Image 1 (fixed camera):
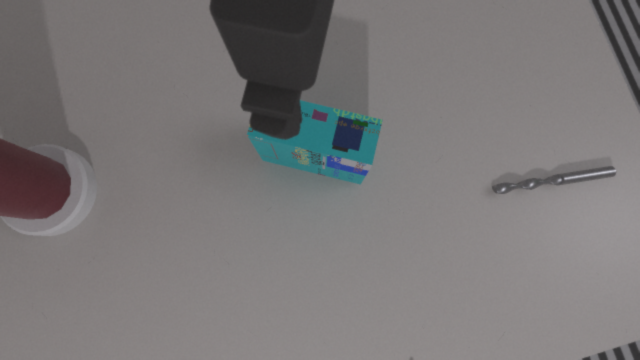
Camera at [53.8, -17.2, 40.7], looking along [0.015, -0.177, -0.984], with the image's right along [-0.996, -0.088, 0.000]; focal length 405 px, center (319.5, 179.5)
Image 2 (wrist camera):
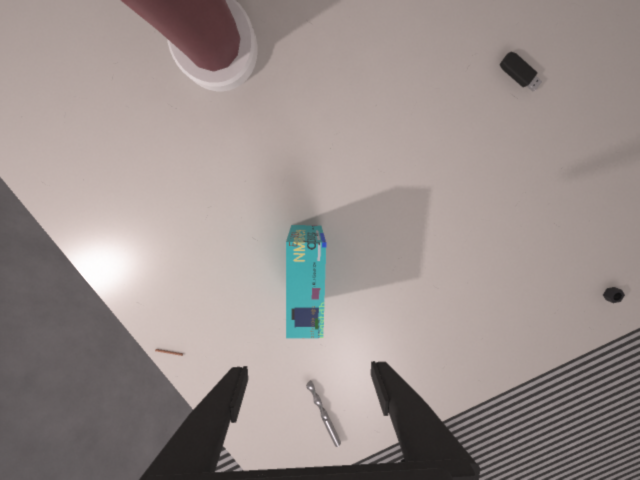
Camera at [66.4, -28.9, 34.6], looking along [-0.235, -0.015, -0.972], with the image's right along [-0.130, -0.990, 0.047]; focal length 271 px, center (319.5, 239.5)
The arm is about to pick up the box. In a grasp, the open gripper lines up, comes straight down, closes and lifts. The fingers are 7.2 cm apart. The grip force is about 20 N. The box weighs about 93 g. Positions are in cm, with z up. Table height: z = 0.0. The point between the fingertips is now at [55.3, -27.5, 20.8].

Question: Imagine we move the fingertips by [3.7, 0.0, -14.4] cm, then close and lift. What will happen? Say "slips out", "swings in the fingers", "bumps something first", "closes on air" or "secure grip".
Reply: secure grip
